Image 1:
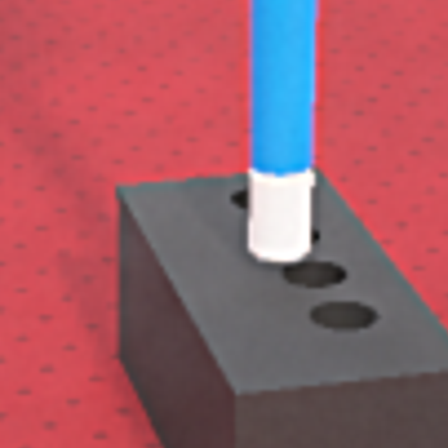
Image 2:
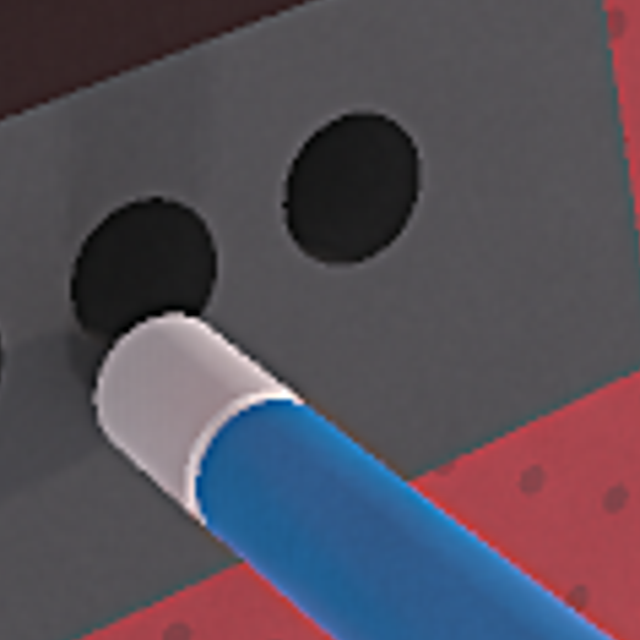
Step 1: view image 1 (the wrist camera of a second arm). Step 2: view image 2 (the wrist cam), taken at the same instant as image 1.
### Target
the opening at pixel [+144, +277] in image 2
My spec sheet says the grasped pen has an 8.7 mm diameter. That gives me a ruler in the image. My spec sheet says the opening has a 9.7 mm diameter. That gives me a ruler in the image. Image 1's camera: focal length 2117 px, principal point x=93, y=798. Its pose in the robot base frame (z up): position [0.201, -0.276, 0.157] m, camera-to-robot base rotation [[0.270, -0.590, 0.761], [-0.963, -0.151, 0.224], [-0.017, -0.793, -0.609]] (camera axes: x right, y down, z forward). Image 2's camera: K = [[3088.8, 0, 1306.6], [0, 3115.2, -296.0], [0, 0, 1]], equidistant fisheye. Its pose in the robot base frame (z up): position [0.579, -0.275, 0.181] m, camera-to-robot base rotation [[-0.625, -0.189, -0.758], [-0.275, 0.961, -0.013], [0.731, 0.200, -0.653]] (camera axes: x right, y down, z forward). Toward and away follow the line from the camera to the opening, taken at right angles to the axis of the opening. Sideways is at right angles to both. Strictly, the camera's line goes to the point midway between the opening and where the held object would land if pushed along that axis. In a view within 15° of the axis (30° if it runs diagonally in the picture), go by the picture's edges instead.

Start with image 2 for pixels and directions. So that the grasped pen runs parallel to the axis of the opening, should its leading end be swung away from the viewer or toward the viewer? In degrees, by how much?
away, 0.8°
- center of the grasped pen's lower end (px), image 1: x=279, y=253
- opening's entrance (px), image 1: x=314, y=273
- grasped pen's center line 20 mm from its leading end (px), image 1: x=281, y=116
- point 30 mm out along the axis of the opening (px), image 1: x=324, y=66
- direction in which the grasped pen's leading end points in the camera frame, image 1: [0.04, 0.79, 0.61]
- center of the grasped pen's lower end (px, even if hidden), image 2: x=155, y=379
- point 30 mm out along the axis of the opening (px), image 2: x=413, y=481
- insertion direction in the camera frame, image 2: [-0.73, -0.20, 0.65]
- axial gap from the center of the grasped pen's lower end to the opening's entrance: 3 mm
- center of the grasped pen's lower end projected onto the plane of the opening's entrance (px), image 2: x=133, y=361
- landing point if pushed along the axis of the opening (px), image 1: x=278, y=271
